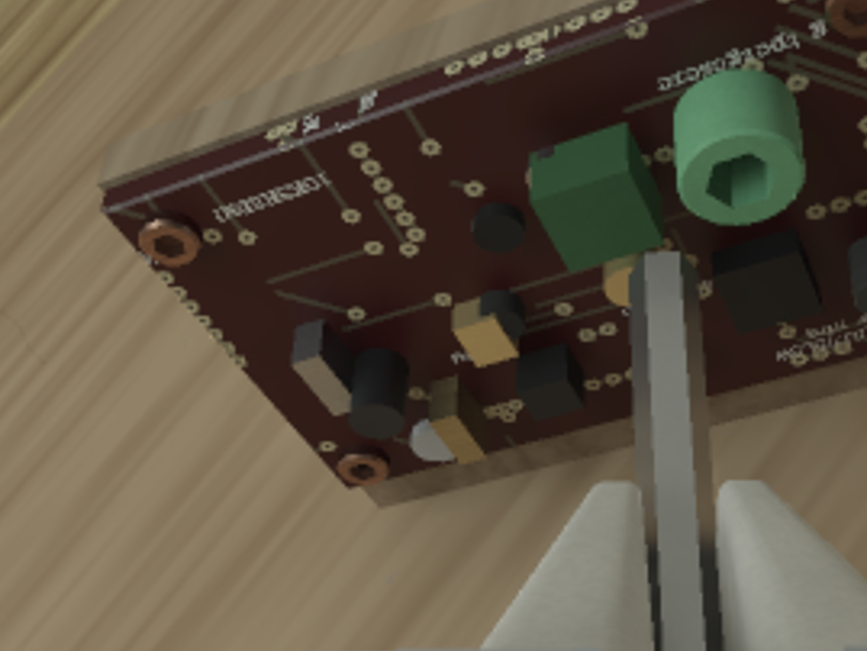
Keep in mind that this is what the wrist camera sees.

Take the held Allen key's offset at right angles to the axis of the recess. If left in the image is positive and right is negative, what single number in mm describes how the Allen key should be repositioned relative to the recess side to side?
-8.1 mm
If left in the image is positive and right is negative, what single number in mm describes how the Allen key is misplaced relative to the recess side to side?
+8.1 mm
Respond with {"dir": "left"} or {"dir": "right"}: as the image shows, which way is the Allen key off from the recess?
{"dir": "left"}
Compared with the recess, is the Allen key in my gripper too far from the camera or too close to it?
It's too far from the camera.
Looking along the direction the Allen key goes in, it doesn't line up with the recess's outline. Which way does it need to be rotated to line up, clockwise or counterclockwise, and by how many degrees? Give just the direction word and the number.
counterclockwise 17
